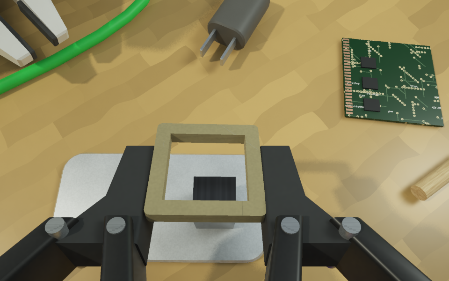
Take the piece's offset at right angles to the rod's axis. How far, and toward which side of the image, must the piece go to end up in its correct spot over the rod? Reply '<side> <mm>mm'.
right 1.8mm
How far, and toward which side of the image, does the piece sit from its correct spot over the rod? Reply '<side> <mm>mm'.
left 1.8mm
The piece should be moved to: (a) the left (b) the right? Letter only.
b
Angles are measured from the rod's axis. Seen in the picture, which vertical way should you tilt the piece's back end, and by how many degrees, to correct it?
Down, 16.7°
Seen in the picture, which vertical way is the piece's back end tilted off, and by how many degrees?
Up, 16.7°
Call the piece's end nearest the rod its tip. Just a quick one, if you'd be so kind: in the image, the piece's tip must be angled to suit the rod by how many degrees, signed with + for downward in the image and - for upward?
-16.7°
